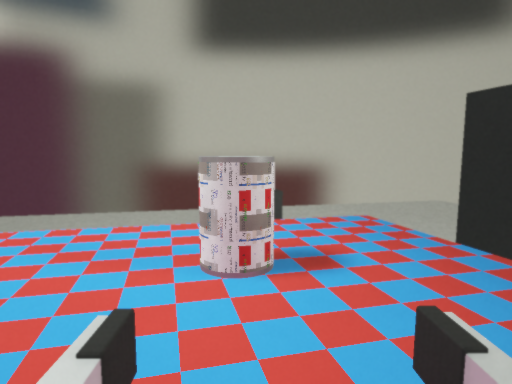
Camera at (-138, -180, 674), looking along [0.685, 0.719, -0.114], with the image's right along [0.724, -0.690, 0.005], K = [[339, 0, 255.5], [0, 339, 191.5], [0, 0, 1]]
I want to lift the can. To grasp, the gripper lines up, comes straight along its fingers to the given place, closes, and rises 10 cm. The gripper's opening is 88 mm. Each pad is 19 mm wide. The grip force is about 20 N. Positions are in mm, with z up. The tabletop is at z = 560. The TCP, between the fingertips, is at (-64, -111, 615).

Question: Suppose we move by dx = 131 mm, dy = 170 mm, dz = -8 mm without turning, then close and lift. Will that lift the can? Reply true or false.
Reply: false

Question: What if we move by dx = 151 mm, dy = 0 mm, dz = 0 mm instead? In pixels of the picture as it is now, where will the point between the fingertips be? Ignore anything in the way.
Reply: (442, 248)

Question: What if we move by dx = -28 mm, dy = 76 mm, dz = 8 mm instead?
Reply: (97, 274)

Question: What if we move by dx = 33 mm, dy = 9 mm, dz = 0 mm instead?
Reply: (316, 299)

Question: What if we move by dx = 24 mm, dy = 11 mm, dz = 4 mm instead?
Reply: (298, 294)

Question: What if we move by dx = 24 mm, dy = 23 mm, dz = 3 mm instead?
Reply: (276, 289)

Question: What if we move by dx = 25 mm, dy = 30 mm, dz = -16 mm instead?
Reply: (266, 325)

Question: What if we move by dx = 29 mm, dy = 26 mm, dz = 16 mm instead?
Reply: (278, 253)

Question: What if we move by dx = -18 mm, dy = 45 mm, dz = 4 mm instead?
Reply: (154, 299)
